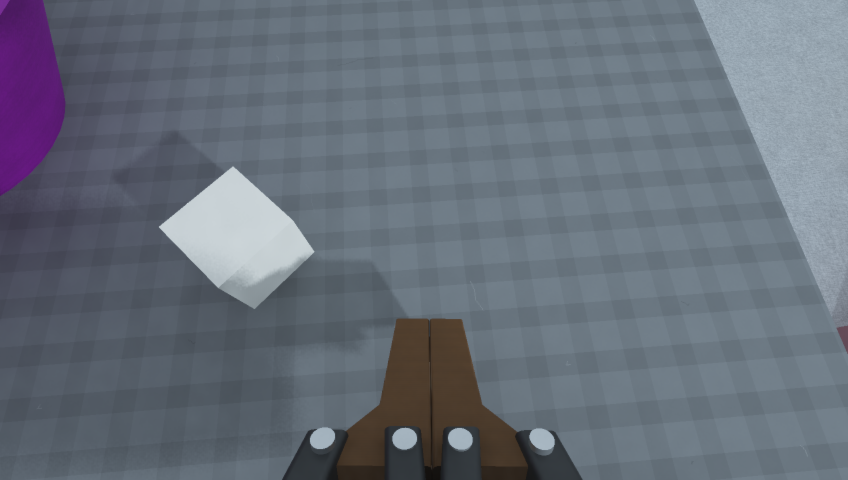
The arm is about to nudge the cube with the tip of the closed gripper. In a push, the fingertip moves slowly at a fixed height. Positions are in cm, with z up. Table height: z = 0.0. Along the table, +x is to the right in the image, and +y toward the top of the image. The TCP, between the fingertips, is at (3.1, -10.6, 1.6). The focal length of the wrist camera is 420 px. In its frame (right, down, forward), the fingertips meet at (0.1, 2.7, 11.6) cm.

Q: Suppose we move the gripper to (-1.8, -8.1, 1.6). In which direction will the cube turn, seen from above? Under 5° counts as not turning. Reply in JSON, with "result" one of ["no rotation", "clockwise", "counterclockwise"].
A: {"result": "no rotation"}

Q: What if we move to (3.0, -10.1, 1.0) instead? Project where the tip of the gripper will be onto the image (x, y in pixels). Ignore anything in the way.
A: (426, 323)

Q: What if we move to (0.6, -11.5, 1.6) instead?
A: (336, 371)
